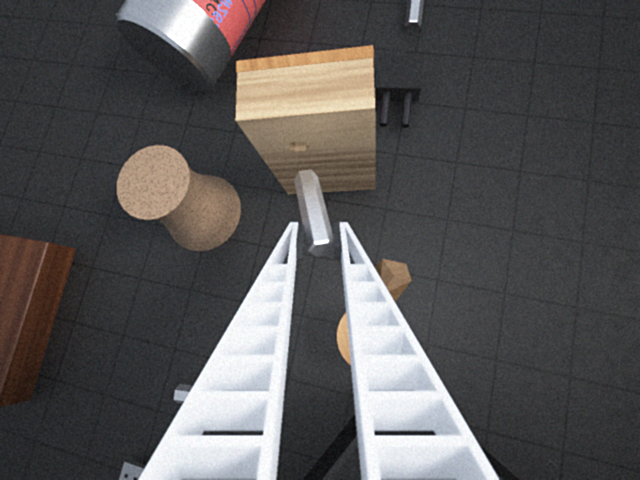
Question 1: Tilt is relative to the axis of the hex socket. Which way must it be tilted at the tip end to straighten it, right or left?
right
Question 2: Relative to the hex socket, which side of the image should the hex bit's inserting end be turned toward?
Right
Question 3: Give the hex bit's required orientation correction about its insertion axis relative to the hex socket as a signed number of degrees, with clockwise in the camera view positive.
-9°
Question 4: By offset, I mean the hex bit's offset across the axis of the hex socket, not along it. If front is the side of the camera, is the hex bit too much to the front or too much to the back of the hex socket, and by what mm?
Too much to the front, 2.2 mm.
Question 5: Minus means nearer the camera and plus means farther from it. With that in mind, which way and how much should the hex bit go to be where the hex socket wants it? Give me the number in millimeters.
+2.2 mm
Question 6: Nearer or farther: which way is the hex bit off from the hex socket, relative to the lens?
Nearer
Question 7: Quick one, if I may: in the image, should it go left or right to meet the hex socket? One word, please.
left
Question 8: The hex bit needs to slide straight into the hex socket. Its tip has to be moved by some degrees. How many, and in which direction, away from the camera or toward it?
28 degrees, toward the camera.
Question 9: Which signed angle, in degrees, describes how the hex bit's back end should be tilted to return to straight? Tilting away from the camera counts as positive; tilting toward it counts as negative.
+28°
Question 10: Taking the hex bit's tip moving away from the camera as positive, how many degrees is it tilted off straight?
28°
